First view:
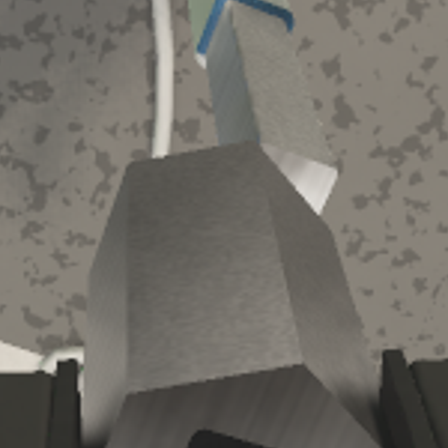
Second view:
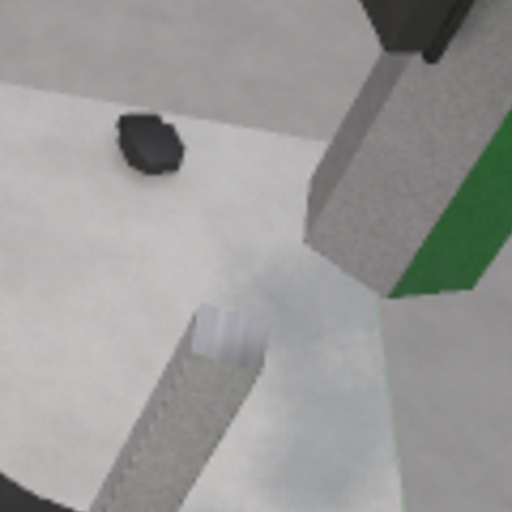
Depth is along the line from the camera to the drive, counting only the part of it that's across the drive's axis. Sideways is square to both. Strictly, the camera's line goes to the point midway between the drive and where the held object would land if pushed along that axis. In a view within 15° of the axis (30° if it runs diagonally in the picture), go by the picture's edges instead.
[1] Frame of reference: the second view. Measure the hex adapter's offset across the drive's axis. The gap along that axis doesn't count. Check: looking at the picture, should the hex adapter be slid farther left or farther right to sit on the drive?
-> Farther left
